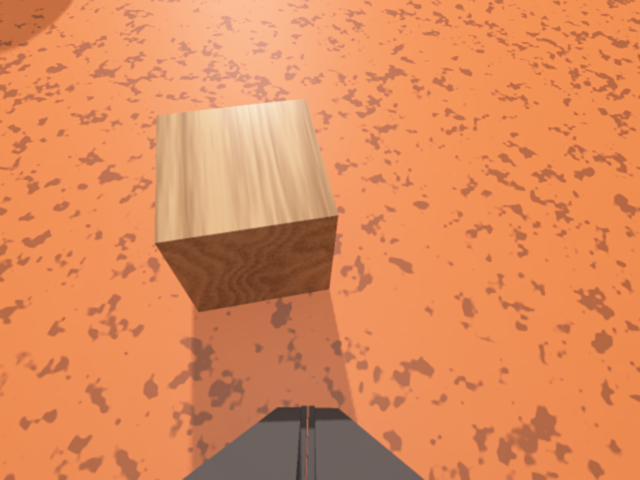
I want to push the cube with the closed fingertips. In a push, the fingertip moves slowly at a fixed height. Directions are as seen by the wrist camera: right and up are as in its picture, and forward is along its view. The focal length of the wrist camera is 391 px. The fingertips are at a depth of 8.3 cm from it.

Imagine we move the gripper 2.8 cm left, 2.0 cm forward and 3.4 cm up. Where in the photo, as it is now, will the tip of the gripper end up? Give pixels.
[201, 267]

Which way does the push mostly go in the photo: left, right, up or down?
up

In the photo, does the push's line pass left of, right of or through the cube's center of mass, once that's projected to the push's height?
Left of it

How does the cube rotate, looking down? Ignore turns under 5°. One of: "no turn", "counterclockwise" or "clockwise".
clockwise
